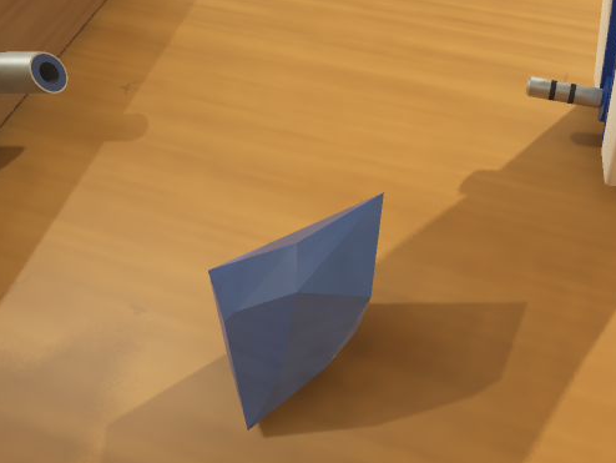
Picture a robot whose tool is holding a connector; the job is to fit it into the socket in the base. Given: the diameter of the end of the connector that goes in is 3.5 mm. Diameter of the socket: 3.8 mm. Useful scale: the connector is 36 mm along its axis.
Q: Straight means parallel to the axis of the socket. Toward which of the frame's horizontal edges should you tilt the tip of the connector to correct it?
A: Toward the bottom edge
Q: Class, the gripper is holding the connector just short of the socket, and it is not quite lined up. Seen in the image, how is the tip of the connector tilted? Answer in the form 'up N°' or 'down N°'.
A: up 10°
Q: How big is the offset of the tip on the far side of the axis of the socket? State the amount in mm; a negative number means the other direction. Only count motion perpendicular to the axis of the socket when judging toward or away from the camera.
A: -3
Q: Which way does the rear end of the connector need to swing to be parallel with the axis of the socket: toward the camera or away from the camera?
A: Away
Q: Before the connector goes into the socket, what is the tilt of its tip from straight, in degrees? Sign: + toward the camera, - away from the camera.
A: -4°
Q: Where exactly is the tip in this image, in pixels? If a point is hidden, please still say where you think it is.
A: (527, 85)
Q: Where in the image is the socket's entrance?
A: (49, 72)
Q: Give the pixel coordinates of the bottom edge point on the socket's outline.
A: (52, 83)
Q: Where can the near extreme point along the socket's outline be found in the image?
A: (39, 72)
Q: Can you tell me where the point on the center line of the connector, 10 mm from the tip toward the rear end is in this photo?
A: (581, 95)
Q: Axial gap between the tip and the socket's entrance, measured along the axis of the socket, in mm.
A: 88 mm
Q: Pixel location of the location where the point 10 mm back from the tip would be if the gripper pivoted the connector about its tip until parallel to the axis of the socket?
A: (582, 85)
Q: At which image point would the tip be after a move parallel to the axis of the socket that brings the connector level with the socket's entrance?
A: (39, 89)
